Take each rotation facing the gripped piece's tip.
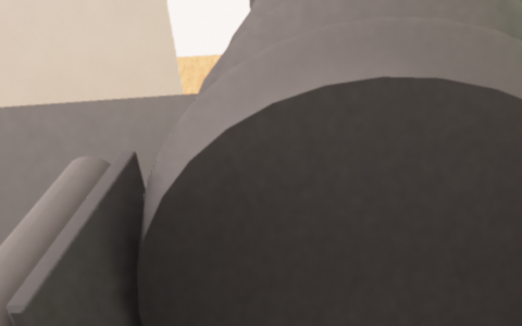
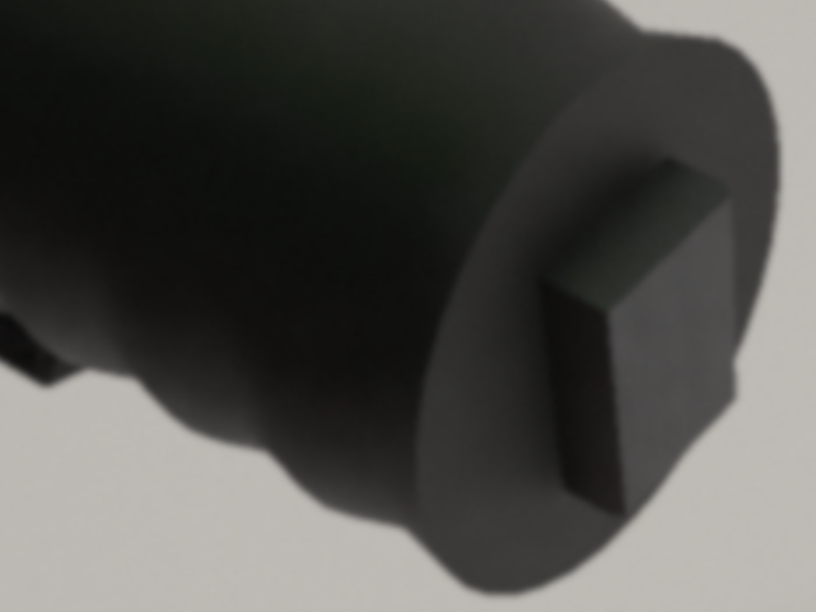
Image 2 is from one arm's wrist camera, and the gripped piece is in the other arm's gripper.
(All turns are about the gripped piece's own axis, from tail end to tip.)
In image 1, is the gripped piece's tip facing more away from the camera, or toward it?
away

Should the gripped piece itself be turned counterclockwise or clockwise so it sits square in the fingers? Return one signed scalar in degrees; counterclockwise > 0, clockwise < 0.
-17
